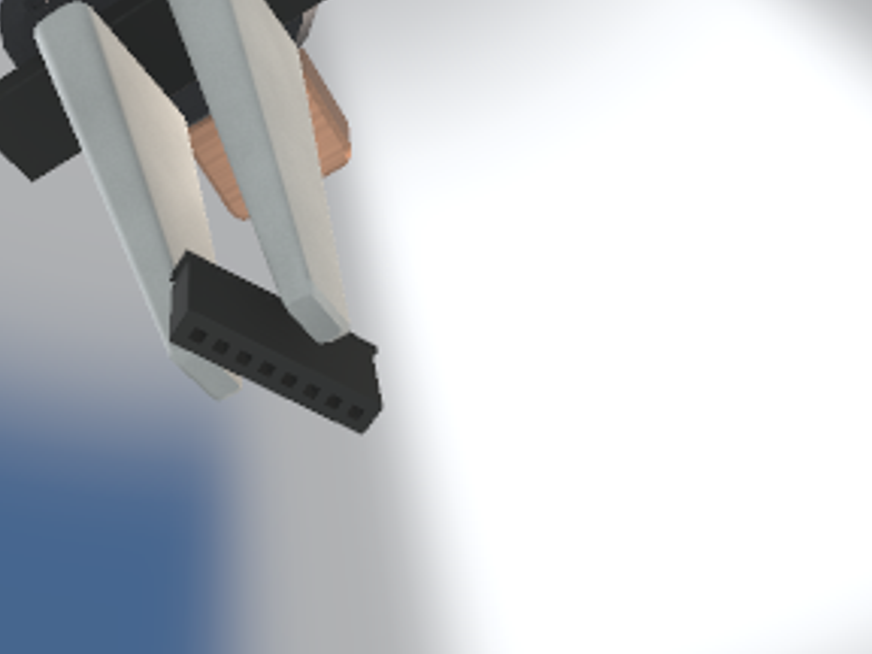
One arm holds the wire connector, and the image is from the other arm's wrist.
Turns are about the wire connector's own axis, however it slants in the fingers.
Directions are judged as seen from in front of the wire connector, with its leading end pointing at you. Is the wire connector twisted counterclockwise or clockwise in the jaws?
Counterclockwise
